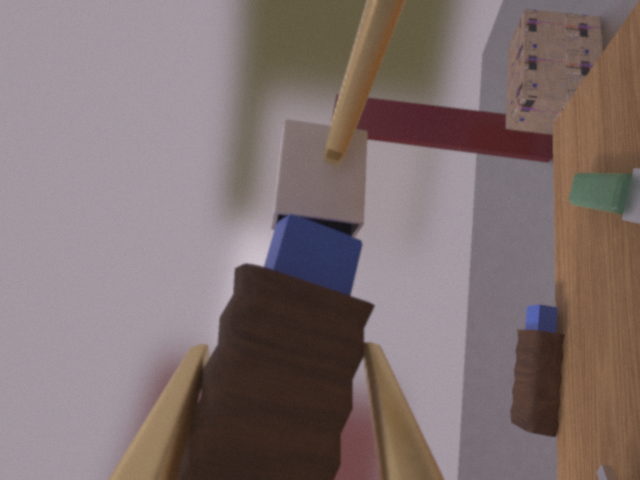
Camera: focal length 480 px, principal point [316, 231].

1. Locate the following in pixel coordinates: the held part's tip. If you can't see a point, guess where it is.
[319, 230]
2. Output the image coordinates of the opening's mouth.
[316, 226]
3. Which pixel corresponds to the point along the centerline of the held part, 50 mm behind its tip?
[273, 405]
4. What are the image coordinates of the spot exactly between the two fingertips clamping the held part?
[285, 350]
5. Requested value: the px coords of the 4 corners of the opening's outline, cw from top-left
[277, 213], [360, 223], [350, 238], [274, 228]
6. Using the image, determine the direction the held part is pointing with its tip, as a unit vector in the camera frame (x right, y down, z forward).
[0.25, -0.92, 0.29]
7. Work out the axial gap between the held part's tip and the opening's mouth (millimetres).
4.3 mm
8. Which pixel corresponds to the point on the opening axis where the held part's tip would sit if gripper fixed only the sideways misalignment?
[315, 239]
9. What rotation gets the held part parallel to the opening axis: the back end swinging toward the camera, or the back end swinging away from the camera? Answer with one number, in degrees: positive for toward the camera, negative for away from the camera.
4
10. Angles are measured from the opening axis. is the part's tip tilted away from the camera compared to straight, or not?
no
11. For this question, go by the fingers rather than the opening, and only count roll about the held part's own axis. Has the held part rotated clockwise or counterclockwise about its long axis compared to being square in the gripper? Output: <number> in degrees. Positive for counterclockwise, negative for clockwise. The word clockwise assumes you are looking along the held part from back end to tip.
-23
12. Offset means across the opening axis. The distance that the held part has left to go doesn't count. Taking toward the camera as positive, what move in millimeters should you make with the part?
-7.8 mm
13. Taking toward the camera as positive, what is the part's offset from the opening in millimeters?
7.8 mm
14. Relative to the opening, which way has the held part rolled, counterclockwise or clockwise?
clockwise
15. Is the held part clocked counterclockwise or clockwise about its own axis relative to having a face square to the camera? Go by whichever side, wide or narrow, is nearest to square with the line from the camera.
clockwise
